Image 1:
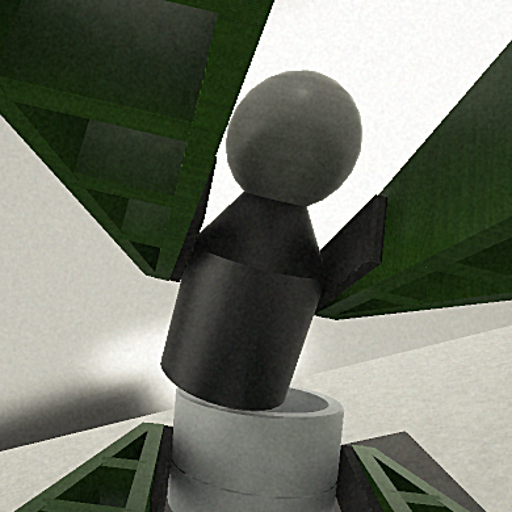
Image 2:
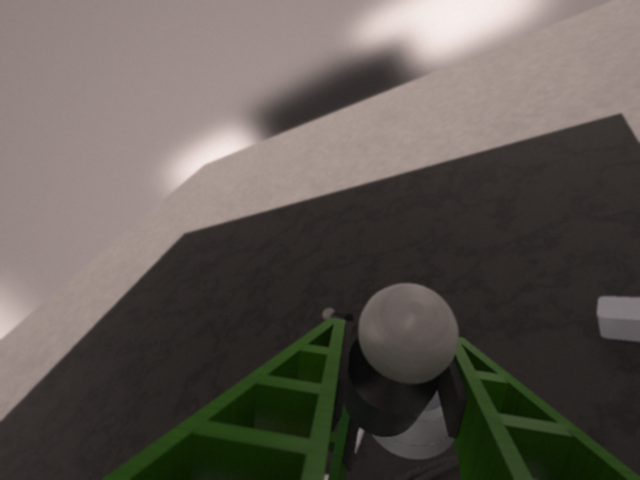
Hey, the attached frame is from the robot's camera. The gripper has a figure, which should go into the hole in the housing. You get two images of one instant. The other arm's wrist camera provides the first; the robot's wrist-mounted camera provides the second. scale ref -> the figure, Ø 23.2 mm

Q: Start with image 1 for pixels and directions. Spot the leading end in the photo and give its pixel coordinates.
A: [221, 379]
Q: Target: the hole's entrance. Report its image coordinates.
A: [257, 394]
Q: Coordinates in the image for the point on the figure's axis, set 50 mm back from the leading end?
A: [307, 88]
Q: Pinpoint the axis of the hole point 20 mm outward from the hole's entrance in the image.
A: [266, 298]
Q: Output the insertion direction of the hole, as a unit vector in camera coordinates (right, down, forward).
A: [-0.07, 0.99, 0.07]
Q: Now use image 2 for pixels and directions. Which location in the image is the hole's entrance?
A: [412, 371]
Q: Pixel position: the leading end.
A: [381, 395]
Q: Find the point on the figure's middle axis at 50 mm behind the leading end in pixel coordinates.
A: [414, 314]
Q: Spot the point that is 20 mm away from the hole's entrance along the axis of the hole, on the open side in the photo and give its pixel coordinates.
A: [414, 330]
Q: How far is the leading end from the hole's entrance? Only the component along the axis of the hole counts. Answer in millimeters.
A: 5 mm
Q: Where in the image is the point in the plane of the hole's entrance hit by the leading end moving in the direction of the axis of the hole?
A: [381, 404]
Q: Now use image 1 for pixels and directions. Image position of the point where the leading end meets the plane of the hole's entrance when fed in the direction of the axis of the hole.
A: [219, 406]
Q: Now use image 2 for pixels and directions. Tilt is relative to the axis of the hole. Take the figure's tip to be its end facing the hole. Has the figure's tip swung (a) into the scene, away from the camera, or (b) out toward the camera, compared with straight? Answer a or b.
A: a
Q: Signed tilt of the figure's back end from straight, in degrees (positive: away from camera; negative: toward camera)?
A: -13°
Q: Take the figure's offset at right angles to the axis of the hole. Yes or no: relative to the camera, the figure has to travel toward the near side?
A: No
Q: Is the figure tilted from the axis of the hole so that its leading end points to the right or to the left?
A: Left
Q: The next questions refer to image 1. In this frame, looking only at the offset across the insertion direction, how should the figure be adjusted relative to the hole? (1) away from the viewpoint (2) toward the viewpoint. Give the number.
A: 1
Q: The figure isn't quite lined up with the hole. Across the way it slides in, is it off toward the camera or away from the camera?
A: toward
